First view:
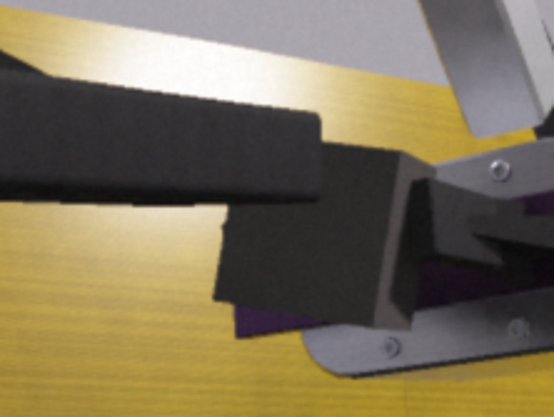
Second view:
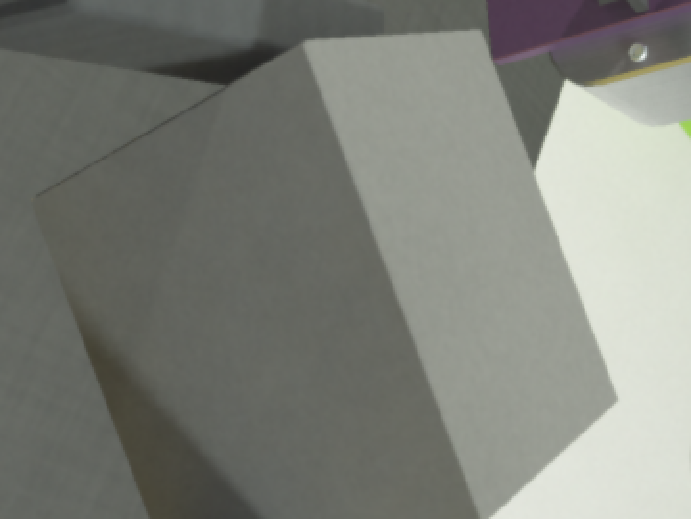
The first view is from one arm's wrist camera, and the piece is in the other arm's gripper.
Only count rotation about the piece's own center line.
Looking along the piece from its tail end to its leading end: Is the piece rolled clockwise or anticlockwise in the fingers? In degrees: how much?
17° anticlockwise
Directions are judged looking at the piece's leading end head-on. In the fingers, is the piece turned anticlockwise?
no
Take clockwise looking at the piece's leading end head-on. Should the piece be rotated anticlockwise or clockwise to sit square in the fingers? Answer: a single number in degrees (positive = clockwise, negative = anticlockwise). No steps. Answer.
-17
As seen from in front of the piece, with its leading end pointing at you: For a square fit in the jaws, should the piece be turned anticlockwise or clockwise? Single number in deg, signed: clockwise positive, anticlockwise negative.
-17
